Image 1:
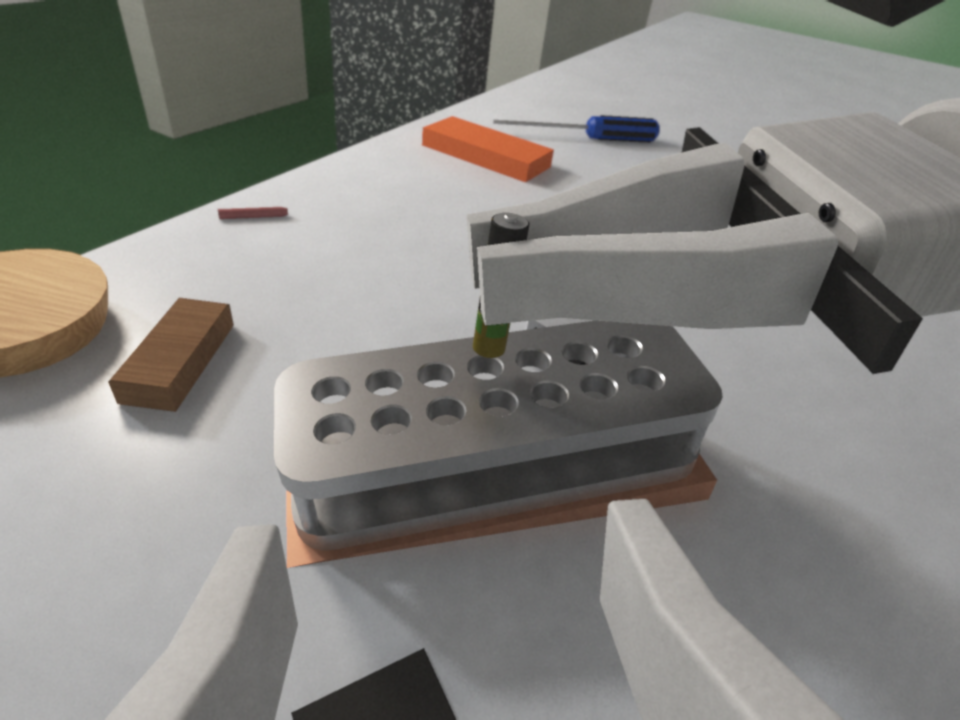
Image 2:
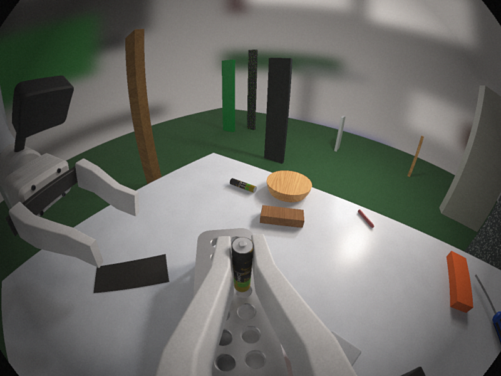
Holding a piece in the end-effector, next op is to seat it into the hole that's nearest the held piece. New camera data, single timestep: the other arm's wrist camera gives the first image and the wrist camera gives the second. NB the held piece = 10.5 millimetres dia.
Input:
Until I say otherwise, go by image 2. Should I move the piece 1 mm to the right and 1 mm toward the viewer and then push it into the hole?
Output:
Not yet. That move goes the wrong way. Tilt the piece's rear end 6 deg away from the viewer, pivoting on its tip. Move the piece 1 mm to the right and 1 mm away from the viewer. Then slide it straight in.
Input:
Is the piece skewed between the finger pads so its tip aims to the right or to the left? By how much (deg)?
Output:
2 deg left
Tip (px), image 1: [488, 348]
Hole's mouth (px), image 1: [485, 366]
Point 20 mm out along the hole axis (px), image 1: [487, 317]
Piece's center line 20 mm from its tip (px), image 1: [497, 295]
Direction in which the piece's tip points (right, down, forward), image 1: [-0.13, 0.77, 0.62]
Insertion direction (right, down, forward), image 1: [-0.03, 0.75, 0.66]
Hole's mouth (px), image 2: [243, 290]
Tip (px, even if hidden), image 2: [242, 285]
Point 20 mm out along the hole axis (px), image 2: [242, 274]
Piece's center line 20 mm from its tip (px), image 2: [242, 270]
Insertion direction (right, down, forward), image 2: [-0.01, 0.87, 0.49]
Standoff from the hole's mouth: 8 mm
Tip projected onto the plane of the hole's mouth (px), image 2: [242, 291]
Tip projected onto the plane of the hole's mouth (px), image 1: [487, 368]
